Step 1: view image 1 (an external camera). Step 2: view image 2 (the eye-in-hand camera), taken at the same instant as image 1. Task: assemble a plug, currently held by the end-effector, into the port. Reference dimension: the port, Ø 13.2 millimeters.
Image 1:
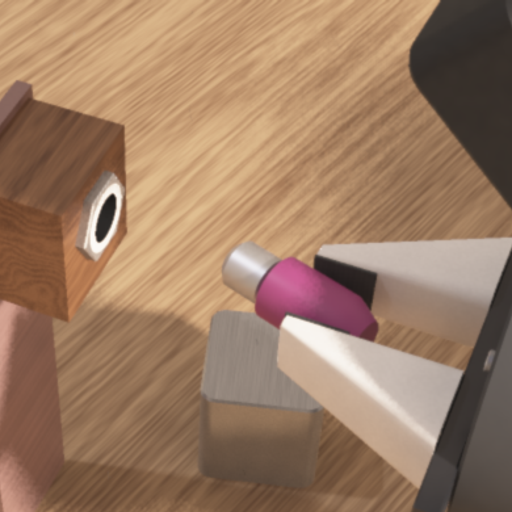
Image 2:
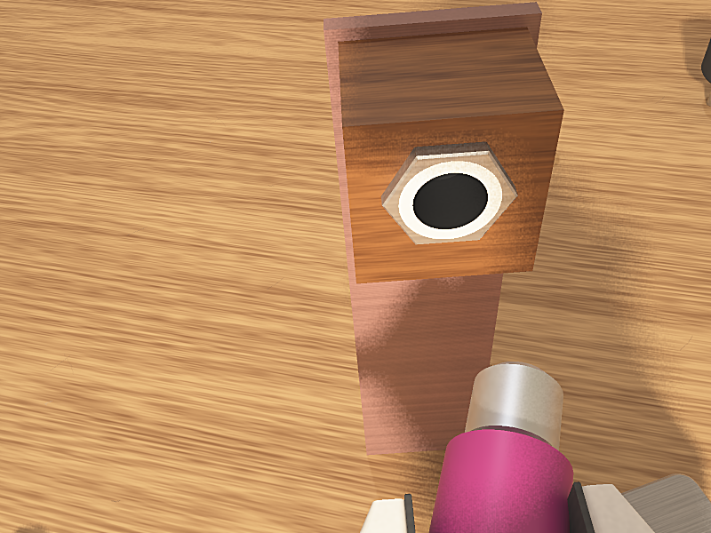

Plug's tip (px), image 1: (233, 260)
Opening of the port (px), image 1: (105, 218)
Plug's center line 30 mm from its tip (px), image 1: (328, 319)
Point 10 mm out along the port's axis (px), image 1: (142, 229)
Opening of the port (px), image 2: (450, 202)
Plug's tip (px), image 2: (519, 379)
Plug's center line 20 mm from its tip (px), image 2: (502, 505)
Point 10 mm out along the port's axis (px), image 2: (458, 242)
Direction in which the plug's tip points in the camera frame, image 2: [0.27, -0.71, 0.65]
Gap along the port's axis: 32.3 mm
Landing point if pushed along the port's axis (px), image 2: (482, 230)
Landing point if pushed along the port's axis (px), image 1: (116, 223)

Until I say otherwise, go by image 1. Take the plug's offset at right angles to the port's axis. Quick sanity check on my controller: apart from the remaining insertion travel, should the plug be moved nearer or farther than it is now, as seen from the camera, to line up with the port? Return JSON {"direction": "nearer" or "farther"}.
{"direction": "nearer"}

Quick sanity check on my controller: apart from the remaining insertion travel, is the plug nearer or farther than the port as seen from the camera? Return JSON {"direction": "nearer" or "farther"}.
{"direction": "farther"}

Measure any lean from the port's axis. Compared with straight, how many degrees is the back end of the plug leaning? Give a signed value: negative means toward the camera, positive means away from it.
-12.7°

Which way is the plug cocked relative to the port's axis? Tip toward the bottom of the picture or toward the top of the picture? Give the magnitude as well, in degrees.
Up, 13.0 deg

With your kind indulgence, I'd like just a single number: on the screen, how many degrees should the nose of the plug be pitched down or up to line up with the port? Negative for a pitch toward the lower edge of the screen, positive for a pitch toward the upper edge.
-13.0°
